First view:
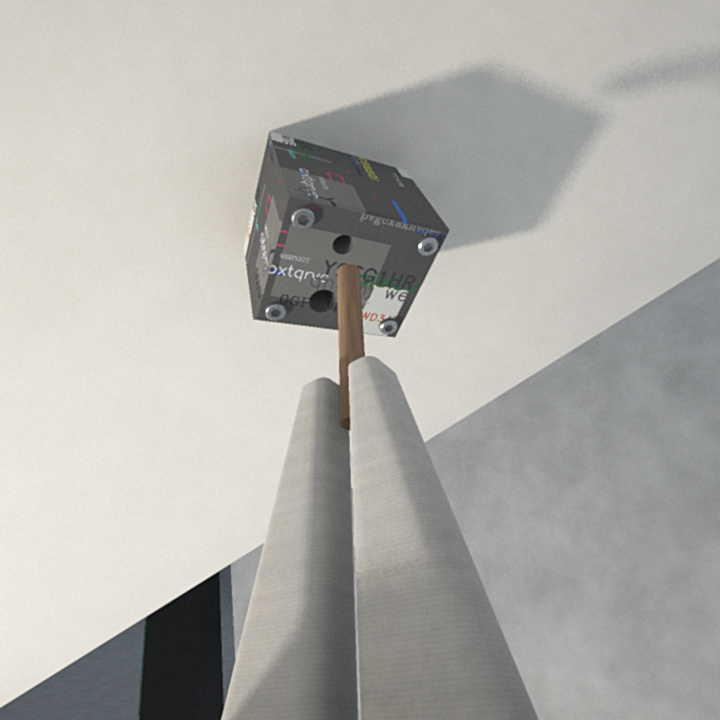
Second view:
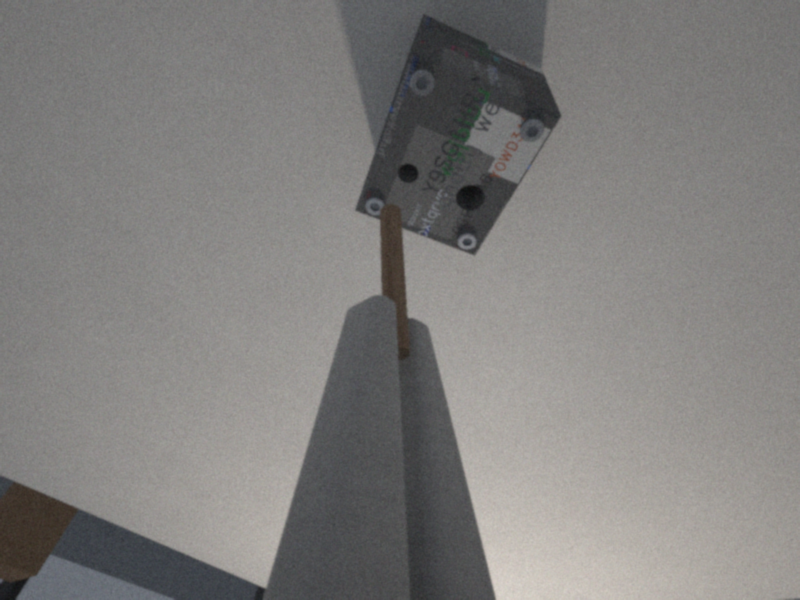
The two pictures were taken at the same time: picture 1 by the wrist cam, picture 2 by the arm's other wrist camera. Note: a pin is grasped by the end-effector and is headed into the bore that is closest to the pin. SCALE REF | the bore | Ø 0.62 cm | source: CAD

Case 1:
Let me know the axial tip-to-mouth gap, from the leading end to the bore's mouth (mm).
17.8 mm
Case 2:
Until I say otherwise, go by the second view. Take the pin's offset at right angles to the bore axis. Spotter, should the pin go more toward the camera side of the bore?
Yes
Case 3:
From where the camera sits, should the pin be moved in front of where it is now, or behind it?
in front
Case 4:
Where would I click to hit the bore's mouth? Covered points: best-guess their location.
(408, 173)
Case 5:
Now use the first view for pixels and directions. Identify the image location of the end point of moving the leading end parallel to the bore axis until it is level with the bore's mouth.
(334, 236)
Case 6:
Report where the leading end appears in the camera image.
(348, 272)
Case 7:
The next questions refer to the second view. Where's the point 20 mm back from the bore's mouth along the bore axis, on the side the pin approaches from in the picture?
(400, 209)
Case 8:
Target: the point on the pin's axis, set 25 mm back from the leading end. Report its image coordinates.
(393, 286)
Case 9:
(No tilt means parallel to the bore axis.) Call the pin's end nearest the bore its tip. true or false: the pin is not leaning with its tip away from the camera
true
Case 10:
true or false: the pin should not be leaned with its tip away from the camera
false
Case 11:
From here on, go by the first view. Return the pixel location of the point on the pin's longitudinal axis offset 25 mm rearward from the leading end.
(351, 351)
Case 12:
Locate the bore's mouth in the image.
(343, 244)
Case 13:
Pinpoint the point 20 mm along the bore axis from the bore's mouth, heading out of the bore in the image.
(360, 285)
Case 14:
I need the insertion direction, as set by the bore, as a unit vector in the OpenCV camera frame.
[-0.23, -0.68, 0.69]
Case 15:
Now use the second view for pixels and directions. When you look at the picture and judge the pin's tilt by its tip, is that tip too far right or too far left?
The tip is too far left.
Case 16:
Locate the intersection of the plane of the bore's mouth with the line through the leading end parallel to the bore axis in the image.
(398, 180)
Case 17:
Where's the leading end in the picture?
(390, 212)
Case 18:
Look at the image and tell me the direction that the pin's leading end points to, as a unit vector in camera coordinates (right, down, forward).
[-0.04, -0.80, 0.60]
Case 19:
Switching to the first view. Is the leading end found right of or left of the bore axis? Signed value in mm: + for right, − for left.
-1.4
